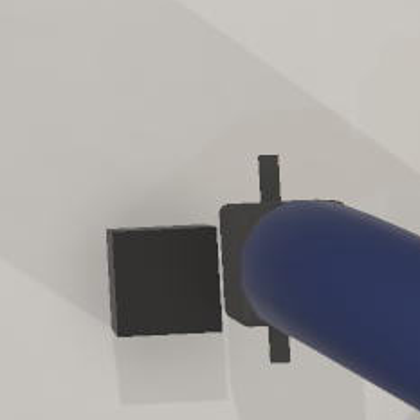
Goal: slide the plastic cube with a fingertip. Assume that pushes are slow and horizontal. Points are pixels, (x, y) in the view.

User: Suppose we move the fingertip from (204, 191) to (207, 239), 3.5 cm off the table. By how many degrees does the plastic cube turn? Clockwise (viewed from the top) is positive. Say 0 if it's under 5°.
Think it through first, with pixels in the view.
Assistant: In the view, it goes mostly down.
The center of mass is at (162, 279).
The push's line passes right of the center of mass.
Pushing down, right of the center of mass, turns it clockwise.
Answer: 12
